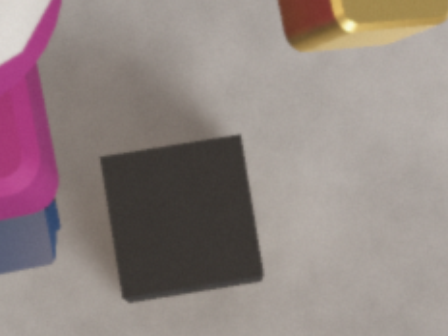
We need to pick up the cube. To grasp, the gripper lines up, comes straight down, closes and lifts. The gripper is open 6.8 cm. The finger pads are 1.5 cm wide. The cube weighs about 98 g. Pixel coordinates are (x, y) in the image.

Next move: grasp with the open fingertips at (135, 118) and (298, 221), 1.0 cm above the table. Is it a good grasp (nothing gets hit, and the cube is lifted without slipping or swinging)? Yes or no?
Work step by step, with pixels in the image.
Way in: clear.
The fingers overlap it by 3.7 cm from their tips.
They meet a corner or a slope.
That's too steep for friction to hold.
Answer: No
